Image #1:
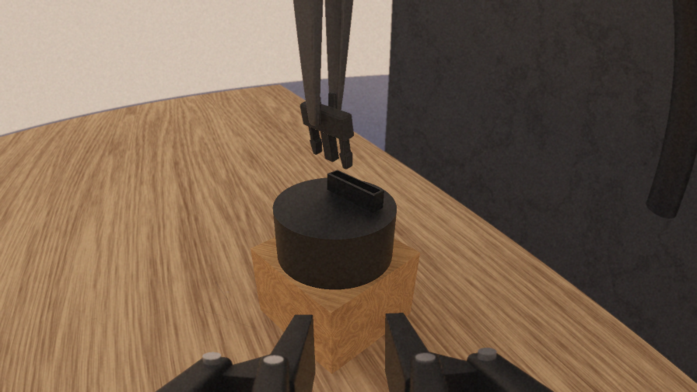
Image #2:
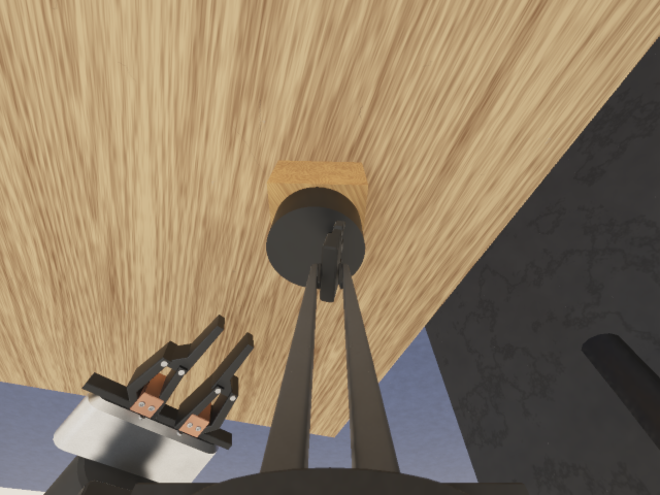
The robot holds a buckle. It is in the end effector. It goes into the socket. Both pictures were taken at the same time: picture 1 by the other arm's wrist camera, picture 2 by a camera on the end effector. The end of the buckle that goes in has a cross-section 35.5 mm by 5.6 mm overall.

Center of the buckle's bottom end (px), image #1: (332, 159)
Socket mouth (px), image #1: (354, 181)
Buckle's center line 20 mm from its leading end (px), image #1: (327, 130)
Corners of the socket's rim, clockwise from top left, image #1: (330, 173), (337, 170), (381, 190), (373, 193)
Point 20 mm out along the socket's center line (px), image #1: (355, 149)
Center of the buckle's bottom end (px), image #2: (339, 242)
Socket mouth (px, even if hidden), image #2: (334, 264)
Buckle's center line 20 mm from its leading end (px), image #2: (333, 261)
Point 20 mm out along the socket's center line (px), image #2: (334, 283)
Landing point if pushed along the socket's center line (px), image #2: (338, 237)
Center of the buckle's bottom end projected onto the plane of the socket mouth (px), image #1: (332, 168)
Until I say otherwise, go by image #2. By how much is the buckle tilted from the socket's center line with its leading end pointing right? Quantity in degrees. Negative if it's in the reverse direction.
11.2
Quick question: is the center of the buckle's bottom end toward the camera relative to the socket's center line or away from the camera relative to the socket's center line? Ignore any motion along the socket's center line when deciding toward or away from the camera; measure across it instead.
Toward
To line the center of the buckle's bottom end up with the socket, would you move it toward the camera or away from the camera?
Away
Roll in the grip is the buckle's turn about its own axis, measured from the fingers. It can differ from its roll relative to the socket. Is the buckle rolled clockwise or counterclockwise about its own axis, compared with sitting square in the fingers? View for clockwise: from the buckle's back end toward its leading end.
Clockwise
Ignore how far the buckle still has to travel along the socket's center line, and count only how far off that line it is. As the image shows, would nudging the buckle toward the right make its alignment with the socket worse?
Yes
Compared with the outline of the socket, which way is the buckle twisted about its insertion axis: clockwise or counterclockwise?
It's twisted clockwise.
